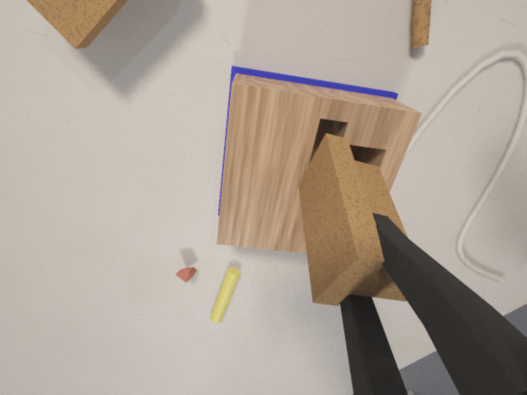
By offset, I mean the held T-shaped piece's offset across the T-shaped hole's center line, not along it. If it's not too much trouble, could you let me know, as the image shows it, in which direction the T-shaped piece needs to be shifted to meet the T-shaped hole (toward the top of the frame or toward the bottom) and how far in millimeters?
Toward the top of the frame, 3.5 mm
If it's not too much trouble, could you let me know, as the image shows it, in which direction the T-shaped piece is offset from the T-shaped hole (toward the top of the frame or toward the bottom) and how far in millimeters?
Toward the bottom of the frame, 3.5 mm
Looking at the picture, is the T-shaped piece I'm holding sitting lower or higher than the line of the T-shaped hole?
lower
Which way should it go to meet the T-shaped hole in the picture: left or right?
Right
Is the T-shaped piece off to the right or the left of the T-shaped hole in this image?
The left
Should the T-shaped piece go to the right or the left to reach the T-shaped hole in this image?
The right
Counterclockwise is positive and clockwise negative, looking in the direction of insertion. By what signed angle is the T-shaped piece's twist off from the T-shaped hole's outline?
-7.6°
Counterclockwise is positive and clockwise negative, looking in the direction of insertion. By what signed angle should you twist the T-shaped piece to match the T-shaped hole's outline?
+7.6°
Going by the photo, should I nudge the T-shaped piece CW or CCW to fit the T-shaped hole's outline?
Nudge it 7.6° CCW.
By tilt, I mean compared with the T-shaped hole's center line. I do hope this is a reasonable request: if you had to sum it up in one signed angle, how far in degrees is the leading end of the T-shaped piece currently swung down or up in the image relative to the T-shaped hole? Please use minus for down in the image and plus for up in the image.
+17.5°
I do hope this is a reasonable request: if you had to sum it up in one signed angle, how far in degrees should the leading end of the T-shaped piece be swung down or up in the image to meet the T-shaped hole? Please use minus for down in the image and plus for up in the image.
-17.5°
